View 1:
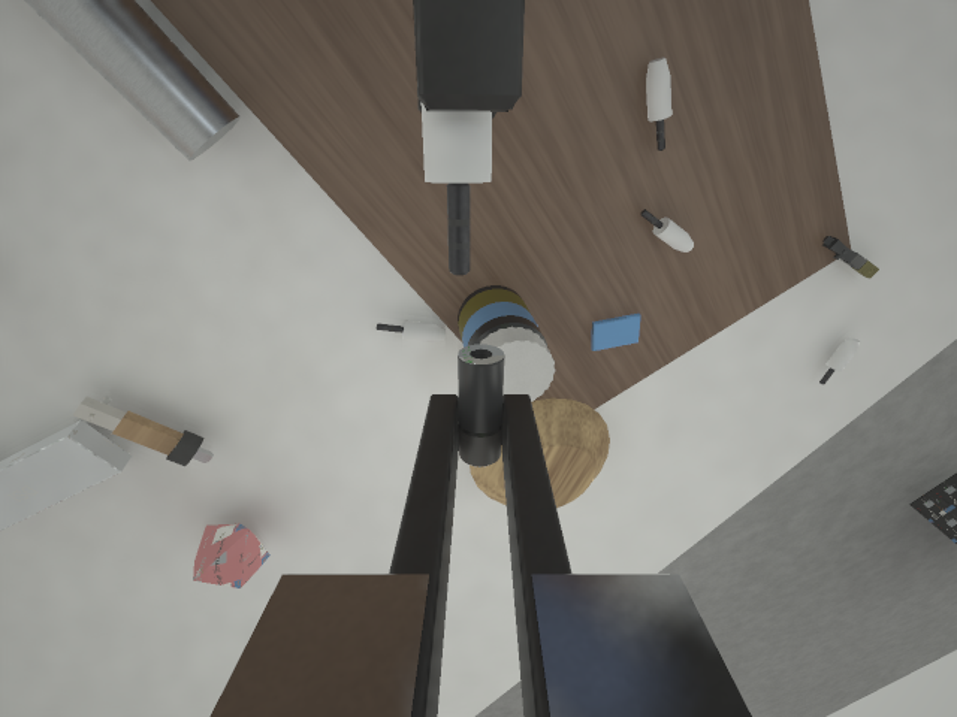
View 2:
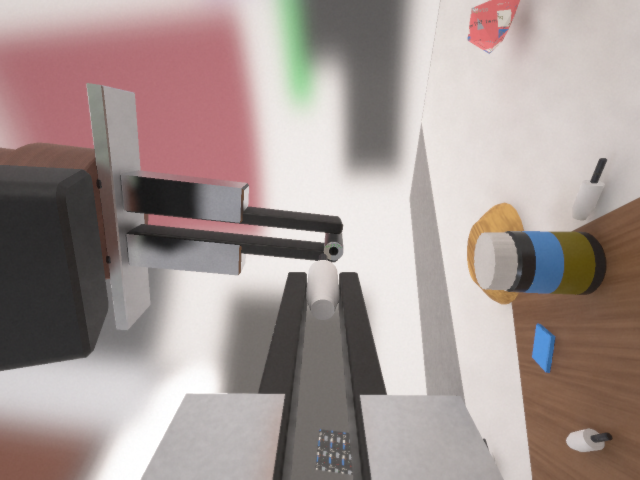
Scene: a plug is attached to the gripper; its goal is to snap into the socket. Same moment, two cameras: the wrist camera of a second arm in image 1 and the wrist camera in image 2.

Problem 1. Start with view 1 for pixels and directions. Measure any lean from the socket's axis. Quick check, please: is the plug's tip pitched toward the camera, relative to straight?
Yes
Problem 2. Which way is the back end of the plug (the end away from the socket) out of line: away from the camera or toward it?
Away from the camera
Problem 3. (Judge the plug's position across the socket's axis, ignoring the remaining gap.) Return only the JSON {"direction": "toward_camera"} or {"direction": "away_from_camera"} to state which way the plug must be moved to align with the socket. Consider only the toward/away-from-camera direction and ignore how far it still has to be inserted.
{"direction": "away_from_camera"}
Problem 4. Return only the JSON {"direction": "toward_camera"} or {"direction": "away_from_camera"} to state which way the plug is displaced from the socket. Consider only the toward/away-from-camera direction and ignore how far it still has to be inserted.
{"direction": "toward_camera"}
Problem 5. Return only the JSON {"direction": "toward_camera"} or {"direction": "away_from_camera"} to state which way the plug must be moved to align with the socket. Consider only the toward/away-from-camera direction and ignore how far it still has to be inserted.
{"direction": "away_from_camera"}
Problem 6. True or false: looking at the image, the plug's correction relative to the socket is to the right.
True
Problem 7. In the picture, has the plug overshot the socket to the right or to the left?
It has overshot to the left.
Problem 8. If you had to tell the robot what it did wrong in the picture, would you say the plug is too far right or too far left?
I'd say it's too far left.
